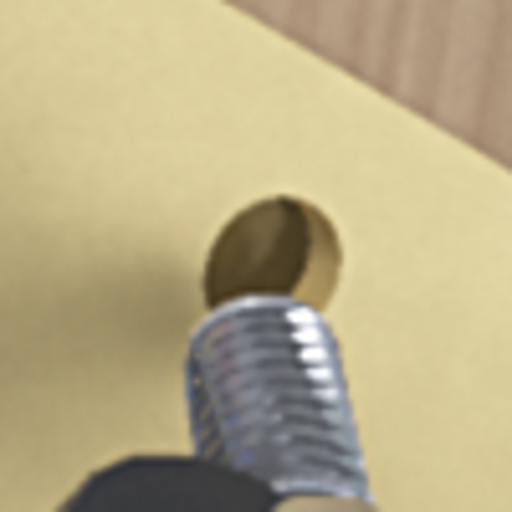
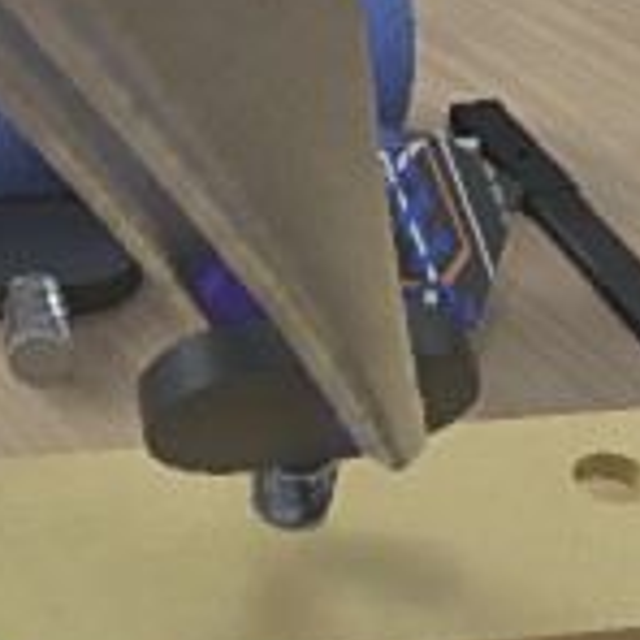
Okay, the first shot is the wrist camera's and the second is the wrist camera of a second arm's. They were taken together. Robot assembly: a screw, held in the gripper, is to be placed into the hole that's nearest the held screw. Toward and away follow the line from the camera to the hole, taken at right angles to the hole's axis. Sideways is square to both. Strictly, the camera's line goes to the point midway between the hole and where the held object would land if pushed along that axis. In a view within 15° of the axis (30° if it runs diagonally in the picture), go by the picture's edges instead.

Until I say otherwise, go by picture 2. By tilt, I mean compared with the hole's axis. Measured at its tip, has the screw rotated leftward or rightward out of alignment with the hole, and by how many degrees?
Leftward, 2°

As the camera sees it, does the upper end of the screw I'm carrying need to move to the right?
No

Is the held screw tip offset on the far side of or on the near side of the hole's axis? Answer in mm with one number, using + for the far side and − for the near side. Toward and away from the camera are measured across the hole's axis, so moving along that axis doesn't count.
-4.9

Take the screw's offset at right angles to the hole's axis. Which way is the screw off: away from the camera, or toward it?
toward

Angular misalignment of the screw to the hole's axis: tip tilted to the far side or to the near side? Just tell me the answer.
far side

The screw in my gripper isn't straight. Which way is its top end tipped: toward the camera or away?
Toward the camera.

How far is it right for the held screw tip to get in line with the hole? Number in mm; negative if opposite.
0.4

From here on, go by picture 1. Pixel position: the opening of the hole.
(274, 271)

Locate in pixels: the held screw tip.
(259, 352)

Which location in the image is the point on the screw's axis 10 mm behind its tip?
(279, 466)

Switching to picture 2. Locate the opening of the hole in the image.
(292, 504)

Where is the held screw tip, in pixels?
(290, 495)

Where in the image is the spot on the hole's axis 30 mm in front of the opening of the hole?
(312, 297)

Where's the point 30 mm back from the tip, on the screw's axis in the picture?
(309, 381)

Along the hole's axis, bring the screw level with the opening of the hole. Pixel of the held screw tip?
(287, 529)

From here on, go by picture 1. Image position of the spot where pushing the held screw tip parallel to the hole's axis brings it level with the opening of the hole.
(222, 324)
